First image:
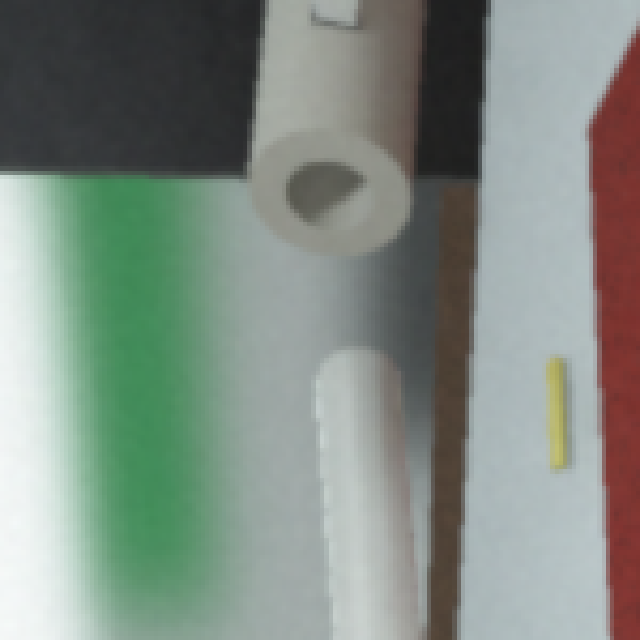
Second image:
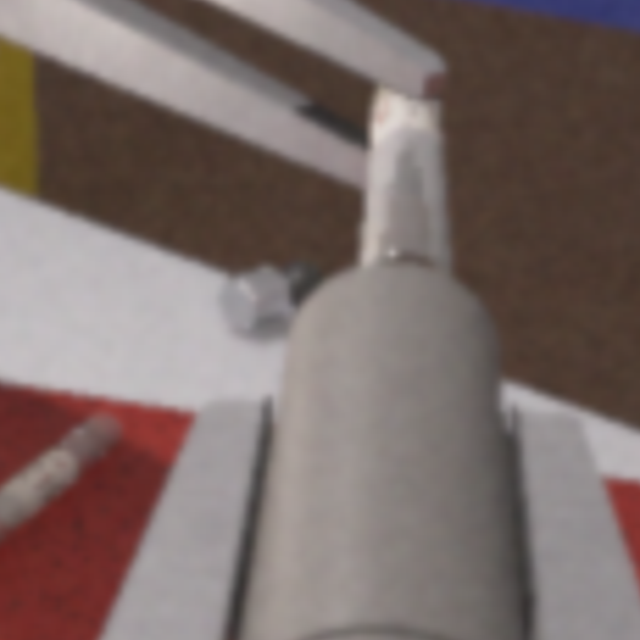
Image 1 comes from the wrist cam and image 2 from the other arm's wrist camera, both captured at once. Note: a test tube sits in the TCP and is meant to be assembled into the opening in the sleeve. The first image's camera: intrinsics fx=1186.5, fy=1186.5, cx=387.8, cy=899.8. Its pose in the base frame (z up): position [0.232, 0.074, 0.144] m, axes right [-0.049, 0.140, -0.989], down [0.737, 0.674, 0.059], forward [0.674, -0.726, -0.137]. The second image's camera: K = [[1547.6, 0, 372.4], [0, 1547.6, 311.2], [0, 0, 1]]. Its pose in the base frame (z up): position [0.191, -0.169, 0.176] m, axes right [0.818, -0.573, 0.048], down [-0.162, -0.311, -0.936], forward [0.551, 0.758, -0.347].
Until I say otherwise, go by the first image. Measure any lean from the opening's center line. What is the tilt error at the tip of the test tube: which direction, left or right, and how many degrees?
Left, 8.2°
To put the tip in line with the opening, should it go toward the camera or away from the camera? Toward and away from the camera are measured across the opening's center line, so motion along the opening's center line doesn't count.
toward
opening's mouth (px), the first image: (329, 197)
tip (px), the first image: (356, 371)
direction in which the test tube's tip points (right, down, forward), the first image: [-0.08, -0.98, 0.19]
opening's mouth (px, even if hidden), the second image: (393, 358)
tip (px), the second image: (406, 292)
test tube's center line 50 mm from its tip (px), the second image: (406, 157)
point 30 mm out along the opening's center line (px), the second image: (398, 205)
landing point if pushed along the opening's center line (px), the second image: (403, 404)
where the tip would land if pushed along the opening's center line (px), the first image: (369, 211)
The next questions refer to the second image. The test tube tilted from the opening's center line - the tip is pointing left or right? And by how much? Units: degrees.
right, 0.3°
